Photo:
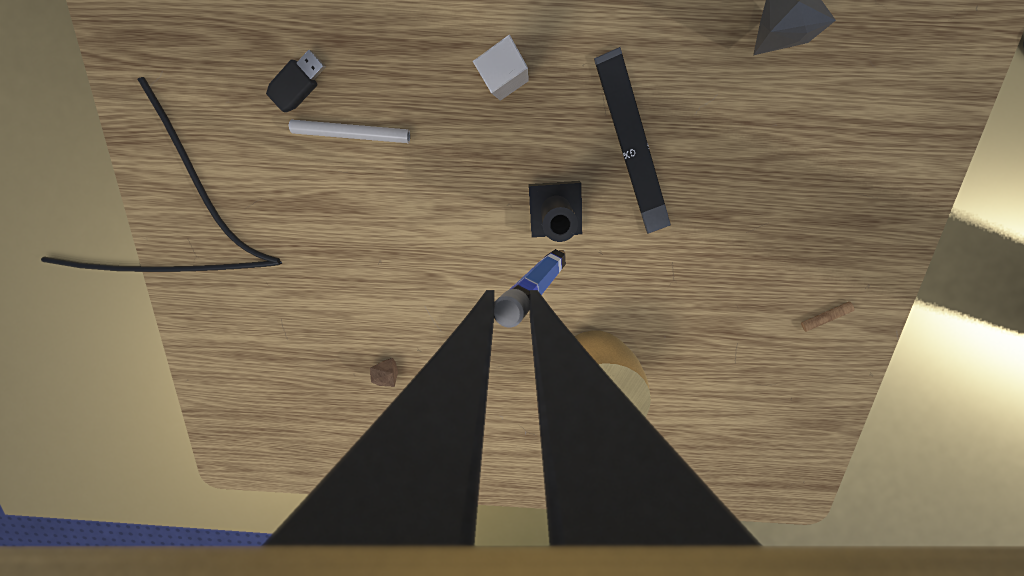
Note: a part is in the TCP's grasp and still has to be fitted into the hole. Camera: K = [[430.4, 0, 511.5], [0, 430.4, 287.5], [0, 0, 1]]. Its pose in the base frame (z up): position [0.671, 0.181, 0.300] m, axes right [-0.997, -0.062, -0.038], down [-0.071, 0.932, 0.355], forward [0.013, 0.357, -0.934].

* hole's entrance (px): x=560, y=224
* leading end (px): x=564, y=251
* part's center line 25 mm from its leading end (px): x=555, y=260
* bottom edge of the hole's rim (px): x=559, y=234
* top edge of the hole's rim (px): x=560, y=214
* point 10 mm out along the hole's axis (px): x=561, y=228
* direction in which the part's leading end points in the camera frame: [0.29, -0.27, 0.92]
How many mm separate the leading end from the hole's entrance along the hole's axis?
Can't tell exactly from nearly end-on: probably 7 to 33 mm. A look from the side would settle it.
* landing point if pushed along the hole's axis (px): x=562, y=245
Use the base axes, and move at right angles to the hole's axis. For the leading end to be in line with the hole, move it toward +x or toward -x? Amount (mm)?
+x, 3 mm
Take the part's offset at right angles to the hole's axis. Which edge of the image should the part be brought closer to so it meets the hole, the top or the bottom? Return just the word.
top
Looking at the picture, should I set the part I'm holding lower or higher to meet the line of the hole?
higher
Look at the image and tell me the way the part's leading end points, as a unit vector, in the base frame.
[-0.25, 0.06, -0.97]
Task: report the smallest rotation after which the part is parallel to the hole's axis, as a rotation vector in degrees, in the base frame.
[-4, -15, 0]
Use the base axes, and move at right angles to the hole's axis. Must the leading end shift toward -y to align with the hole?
yes
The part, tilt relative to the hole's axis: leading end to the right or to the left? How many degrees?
right, 14 degrees
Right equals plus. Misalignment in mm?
2 mm
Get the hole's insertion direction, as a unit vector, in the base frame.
[0.00, 0.00, -1.00]
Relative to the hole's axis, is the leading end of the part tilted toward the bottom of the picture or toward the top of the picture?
down
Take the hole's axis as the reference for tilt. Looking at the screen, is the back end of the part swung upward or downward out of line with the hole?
upward
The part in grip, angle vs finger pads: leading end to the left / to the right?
right
